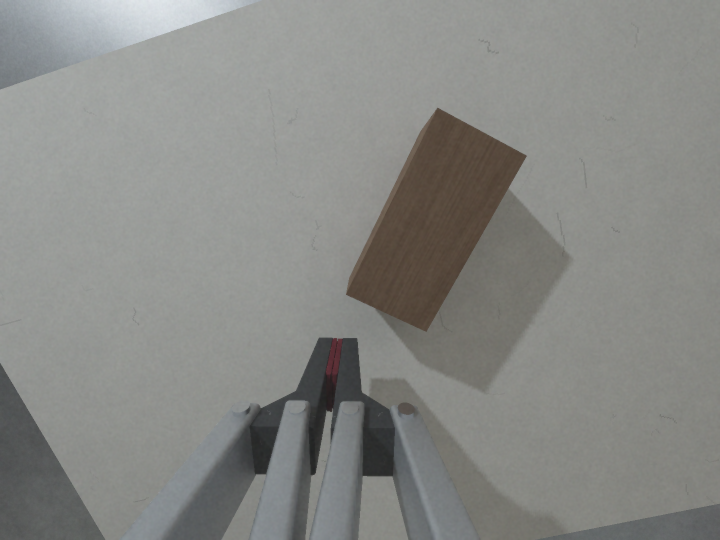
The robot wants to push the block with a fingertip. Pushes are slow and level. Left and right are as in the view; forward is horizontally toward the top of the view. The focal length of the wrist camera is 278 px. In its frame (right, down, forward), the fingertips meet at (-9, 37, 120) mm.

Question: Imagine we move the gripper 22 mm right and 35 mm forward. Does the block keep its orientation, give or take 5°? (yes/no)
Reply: yes

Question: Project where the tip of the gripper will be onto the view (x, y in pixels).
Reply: (391, 275)
